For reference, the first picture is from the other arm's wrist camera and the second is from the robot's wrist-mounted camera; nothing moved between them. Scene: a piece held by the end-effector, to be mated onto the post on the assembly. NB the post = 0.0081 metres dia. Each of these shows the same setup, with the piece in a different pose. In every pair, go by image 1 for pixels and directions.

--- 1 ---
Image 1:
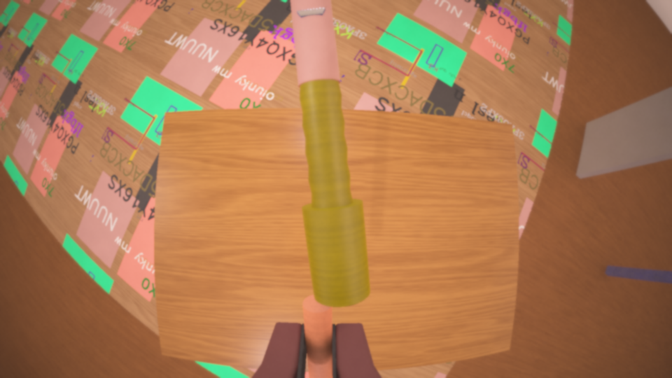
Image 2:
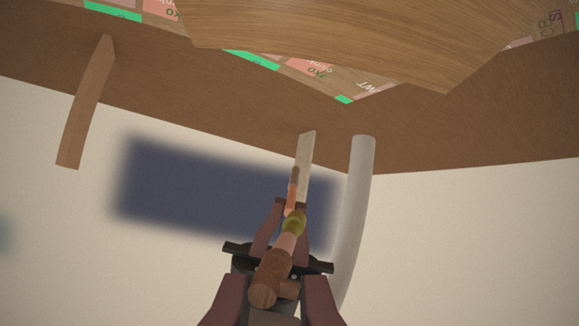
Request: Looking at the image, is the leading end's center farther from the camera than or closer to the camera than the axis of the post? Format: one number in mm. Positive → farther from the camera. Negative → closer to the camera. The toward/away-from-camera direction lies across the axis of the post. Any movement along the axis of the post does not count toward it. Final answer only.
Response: -1.7

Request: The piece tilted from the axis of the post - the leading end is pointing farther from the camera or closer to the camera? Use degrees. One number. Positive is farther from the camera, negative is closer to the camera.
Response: -11

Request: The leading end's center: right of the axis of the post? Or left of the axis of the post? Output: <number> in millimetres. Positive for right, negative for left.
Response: 6.8
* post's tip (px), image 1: (317, 303)
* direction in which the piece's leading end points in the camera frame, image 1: [0.11, 0.99, 0.11]

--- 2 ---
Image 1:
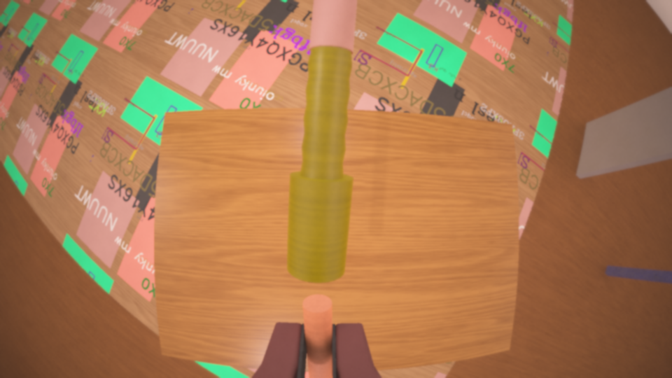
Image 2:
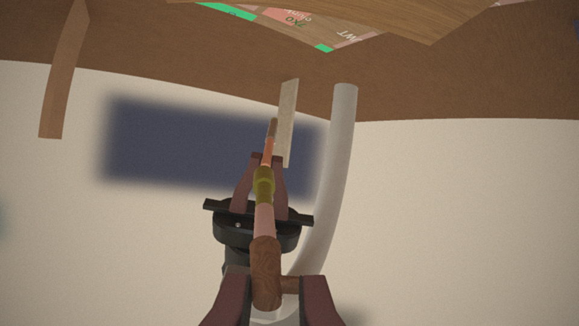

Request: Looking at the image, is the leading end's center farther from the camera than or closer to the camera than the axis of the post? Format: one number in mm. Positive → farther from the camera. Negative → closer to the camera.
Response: 0.0

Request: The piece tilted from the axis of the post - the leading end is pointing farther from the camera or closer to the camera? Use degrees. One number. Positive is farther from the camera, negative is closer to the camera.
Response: -6

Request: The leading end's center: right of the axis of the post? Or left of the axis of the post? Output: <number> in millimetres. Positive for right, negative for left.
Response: 0.0
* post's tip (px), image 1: (317, 303)
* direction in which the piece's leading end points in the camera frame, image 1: [-0.07, 0.98, 0.20]

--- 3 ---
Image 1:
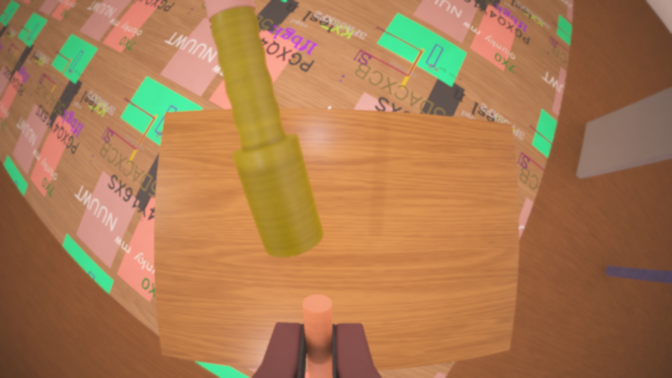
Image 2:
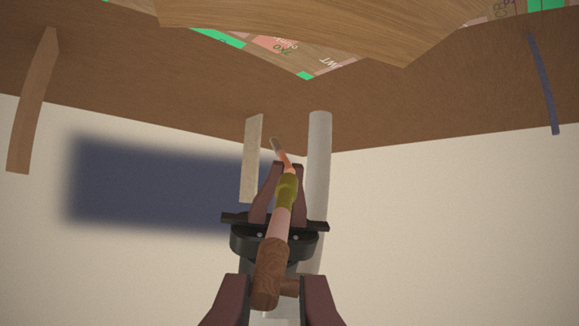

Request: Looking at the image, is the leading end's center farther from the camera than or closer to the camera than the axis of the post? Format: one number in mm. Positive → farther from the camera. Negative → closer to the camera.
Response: -0.6

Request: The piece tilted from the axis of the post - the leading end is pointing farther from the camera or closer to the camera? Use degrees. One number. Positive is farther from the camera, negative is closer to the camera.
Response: 1

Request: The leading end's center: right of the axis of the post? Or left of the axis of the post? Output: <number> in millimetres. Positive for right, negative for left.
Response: -5.1
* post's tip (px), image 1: (317, 303)
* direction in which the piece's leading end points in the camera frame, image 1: [0.22, 0.92, 0.34]

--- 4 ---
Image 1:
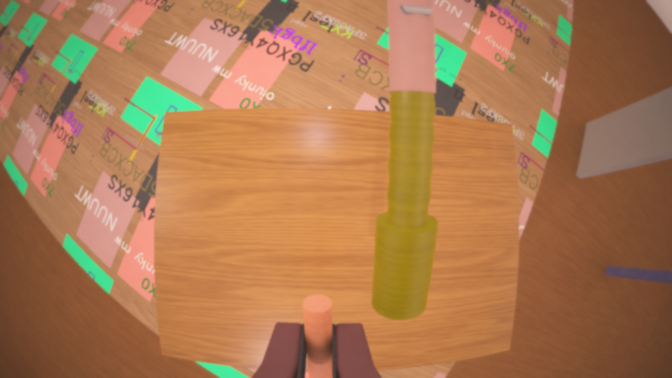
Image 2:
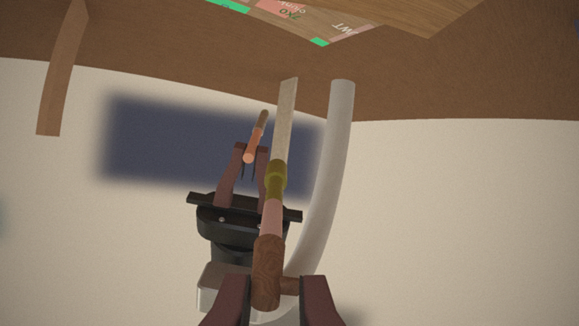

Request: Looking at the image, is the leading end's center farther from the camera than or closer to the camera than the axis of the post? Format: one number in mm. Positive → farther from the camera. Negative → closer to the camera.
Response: -0.6

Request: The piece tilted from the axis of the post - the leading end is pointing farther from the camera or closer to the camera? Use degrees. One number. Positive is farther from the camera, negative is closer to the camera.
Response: -2

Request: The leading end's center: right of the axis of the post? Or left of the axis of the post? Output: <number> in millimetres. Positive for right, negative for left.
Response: 22.2
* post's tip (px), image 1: (317, 303)
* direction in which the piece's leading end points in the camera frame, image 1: [0.01, 0.97, 0.26]

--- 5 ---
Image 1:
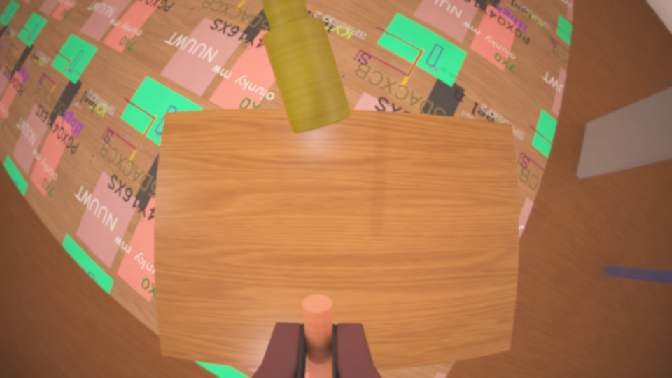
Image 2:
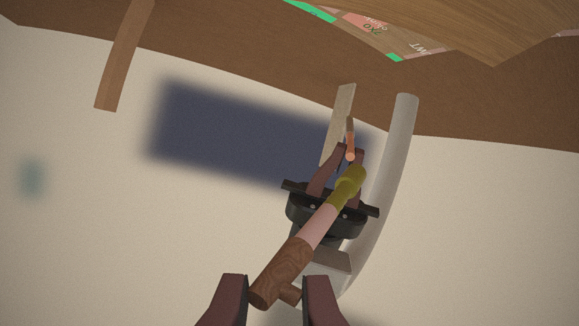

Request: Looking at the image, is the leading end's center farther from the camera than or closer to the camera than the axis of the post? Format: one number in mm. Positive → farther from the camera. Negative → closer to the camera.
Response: 7.5

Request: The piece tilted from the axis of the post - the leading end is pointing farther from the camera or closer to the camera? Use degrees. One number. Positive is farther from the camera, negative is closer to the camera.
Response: 2

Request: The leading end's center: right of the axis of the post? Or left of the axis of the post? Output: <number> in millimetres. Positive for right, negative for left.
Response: 2.2
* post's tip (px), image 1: (317, 303)
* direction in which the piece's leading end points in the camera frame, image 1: [0.29, 0.89, 0.34]
